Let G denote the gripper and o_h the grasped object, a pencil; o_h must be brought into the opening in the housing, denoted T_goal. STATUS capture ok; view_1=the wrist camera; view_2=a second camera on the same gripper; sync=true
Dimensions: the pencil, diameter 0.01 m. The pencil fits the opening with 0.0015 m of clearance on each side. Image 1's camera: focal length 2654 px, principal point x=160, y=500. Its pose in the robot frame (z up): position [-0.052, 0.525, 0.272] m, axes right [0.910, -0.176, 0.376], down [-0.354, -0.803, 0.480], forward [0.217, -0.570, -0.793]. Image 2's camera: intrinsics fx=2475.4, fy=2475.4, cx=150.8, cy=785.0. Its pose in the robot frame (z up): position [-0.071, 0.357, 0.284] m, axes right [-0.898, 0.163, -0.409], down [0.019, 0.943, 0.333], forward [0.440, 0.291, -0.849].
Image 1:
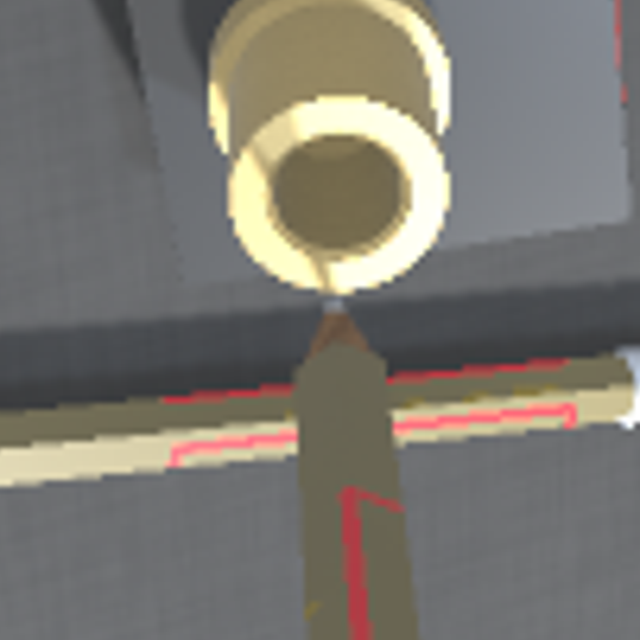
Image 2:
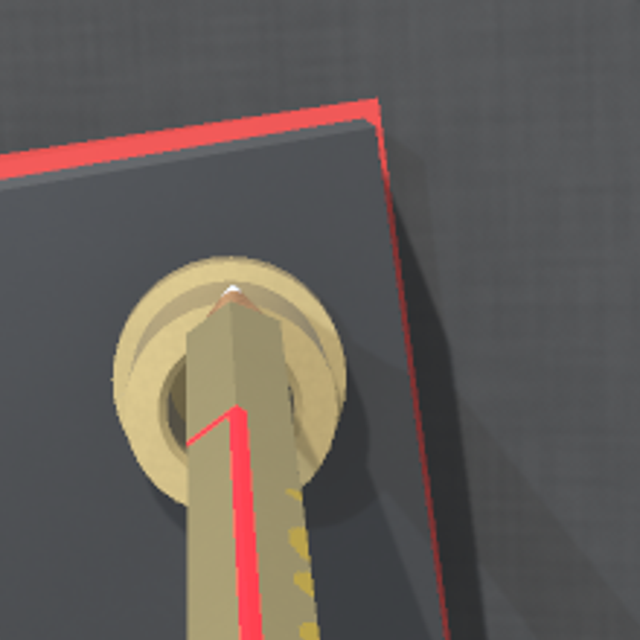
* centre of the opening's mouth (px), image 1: x=338, y=196
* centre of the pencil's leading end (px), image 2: x=232, y=290
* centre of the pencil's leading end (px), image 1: x=334, y=302
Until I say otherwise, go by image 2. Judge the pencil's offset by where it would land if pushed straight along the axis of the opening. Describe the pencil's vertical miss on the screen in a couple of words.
Too far up
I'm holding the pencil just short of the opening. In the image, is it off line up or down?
up
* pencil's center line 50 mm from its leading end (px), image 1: x=354, y=527
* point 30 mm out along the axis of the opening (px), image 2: x=233, y=462
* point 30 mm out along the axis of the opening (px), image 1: x=352, y=360
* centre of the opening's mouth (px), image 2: x=230, y=410
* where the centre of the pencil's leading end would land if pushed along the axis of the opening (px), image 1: x=334, y=301
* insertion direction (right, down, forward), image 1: [0.01, -0.58, 0.81]
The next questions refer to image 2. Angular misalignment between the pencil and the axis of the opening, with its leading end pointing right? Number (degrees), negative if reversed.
-1
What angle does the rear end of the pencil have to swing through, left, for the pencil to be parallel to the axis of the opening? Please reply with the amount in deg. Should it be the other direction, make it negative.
1
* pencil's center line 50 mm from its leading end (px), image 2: x=243, y=454
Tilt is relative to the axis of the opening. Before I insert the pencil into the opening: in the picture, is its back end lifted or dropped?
Dropped
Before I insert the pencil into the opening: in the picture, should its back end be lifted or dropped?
Lifted
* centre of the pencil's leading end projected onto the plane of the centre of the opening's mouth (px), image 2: x=232, y=290
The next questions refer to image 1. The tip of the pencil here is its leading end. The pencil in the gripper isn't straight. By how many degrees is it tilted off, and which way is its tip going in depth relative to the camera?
9°, tip away from the camera
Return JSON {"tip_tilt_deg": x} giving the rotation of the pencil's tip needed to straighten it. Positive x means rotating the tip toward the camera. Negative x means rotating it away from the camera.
{"tip_tilt_deg": 9}
